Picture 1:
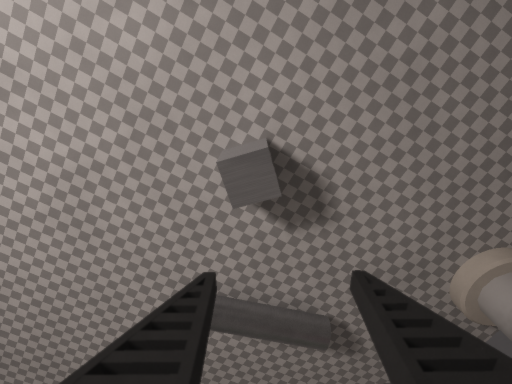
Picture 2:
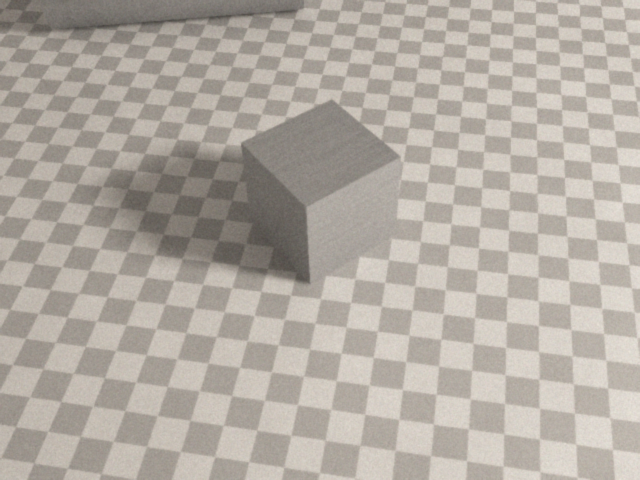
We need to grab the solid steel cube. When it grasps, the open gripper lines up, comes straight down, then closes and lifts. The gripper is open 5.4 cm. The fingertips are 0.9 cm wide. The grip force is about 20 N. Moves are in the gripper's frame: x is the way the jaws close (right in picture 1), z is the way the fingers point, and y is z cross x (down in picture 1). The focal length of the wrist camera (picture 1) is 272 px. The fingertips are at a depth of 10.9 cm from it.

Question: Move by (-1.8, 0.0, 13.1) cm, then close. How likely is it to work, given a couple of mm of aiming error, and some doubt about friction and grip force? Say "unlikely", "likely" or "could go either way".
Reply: could go either way

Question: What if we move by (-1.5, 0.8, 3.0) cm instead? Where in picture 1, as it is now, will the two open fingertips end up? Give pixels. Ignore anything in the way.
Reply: (195, 255) and (300, 254)

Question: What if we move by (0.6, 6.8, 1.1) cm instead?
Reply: (238, 373) and (340, 372)

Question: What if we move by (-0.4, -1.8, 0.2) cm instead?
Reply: (204, 239) and (345, 237)

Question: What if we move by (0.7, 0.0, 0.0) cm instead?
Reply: (234, 281) and (369, 279)

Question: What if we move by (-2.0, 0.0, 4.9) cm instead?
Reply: (194, 224) and (288, 223)

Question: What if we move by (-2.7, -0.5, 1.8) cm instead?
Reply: (162, 248) and (280, 246)

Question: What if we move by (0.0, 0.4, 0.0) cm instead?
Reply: (217, 289) and (349, 288)

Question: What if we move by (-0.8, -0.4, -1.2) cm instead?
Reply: (189, 294) and (341, 292)
